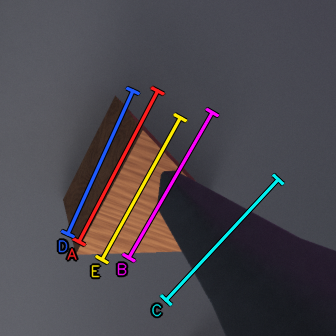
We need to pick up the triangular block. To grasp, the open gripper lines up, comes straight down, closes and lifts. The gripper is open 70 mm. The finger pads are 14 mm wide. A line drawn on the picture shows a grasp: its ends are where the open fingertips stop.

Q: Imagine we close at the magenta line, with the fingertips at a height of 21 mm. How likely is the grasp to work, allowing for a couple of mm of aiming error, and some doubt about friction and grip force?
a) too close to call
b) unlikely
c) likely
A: c
